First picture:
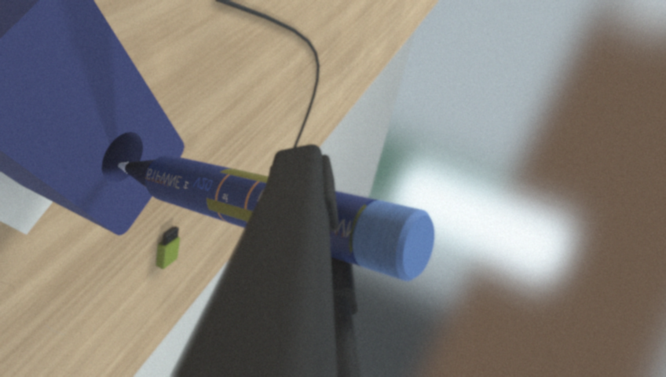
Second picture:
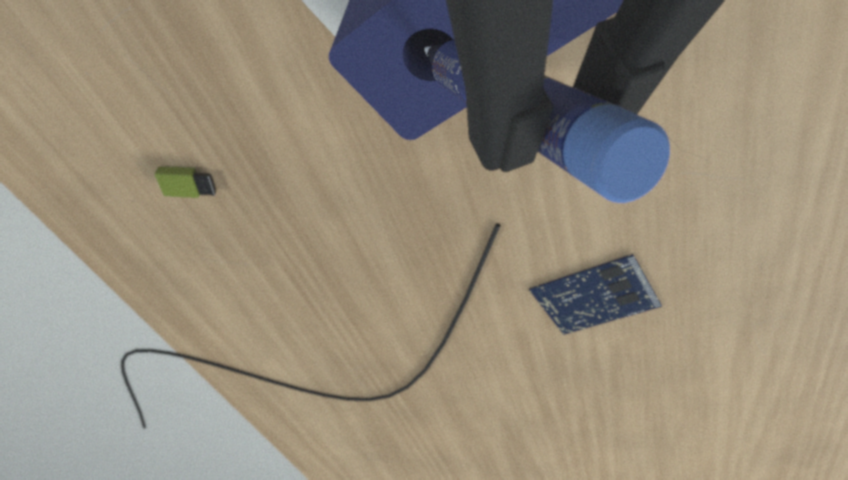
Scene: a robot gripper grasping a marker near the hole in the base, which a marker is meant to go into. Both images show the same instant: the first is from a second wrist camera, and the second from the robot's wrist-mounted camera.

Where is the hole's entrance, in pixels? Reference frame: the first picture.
(123, 157)

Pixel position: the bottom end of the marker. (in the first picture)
(120, 165)

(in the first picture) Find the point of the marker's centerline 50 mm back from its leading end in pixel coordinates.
(205, 188)

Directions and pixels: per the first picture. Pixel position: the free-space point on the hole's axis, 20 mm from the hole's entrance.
(168, 179)

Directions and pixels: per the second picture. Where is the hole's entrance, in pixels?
(430, 55)

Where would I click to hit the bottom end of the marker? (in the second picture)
(426, 49)

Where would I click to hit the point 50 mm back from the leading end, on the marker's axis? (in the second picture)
(481, 79)

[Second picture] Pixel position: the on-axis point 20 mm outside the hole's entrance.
(426, 86)

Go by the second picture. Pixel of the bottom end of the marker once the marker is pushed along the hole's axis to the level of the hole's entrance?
(427, 47)

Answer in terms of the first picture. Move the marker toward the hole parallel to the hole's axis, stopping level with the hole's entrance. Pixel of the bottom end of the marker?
(116, 163)

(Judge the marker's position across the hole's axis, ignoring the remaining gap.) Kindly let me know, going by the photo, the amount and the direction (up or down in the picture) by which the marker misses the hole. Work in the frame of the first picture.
Down, 2.9 mm

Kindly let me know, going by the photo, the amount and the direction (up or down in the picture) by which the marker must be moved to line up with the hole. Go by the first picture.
Up, 2.9 mm

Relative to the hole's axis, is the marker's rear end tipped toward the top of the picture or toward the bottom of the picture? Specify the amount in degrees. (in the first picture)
Up, 5.5 degrees

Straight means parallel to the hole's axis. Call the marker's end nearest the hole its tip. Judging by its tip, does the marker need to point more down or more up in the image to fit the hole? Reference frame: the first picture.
up

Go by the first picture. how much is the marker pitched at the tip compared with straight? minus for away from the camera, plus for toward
-27.0°

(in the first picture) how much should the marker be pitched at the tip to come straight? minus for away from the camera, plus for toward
+27.0°

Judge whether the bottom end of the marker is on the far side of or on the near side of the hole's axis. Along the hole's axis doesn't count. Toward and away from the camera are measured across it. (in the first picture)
Near side

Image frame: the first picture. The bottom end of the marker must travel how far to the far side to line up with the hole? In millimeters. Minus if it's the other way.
1.8

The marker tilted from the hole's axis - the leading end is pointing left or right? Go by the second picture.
Left
